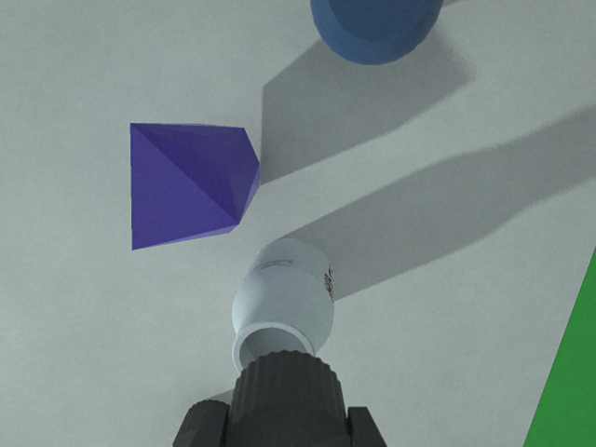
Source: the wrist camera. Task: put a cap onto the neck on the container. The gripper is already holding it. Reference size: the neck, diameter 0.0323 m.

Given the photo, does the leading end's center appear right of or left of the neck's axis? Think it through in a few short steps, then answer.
Leading end at (287, 396), neck at (273, 357)
Gap along the axis ≈ 13.1 mm
Pushed straight on, it lands at (291, 371)
Its miss has a component of 20.2 px right
Scale that way ≈ 2.61 px/mm
Offset = 20.2 / 2.61 = 7.7 mm
Final answer: Right
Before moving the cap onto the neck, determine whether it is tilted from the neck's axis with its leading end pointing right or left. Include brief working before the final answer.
Leading end at (287, 396)
20 mm back along its center line: (287, 443)
If it were straight, that would be at (281, 443)
The difference has a component of 6.7 px right
At about 3.29 px/mm, that's 6.7 / 3.29 = 2.0 mm
Its back end leans asin(2.0 / 20) = 6° that way, so its leading end points left
Final answer: Left
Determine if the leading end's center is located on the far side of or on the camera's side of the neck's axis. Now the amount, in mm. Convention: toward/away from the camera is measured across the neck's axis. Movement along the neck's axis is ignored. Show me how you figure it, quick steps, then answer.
Leading end at (287, 396), neck at (273, 357)
Gap along the axis ≈ 13.1 mm
Pushed straight on, it lands at (291, 371)
Its miss has a component of 10.3 px away from the camera
Scale that way ≈ 2.19 px/mm
Offset = 10.3 / 2.19 = 4.7 mm
Final answer: Far side, 4.7 mm
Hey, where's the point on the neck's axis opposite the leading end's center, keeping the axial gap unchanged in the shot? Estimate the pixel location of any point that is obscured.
(268, 381)
